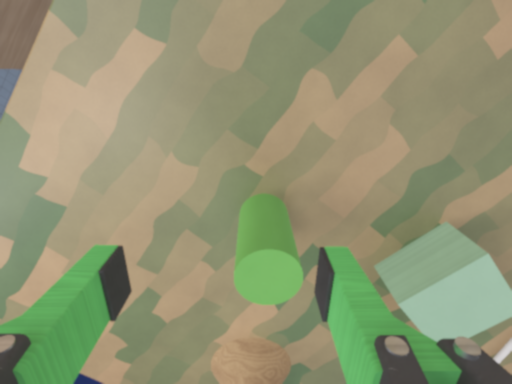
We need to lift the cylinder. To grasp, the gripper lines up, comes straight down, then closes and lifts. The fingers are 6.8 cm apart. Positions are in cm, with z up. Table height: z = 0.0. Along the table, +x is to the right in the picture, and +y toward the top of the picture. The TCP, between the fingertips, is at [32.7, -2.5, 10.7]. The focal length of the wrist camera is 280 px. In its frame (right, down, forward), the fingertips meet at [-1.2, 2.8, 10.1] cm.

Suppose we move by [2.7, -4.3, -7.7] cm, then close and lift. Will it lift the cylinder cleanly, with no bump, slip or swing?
Yes.
